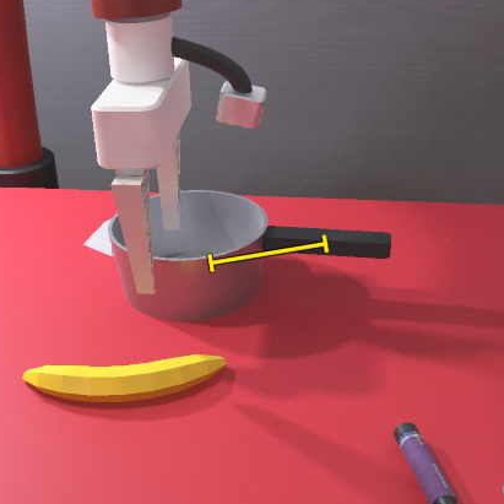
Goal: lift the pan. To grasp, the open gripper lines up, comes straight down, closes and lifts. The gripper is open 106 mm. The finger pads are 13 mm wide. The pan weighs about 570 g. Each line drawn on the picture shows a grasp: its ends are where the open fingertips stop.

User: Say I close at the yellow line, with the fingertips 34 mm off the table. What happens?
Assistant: It swings in the fingers, since they grip too far from its center of mass.
